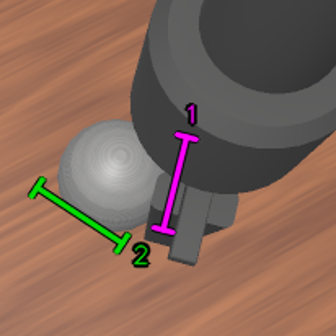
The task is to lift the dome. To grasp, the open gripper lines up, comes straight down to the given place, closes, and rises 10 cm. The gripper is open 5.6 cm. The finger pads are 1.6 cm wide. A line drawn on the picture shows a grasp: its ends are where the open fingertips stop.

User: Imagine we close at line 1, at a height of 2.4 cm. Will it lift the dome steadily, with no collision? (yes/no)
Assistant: no
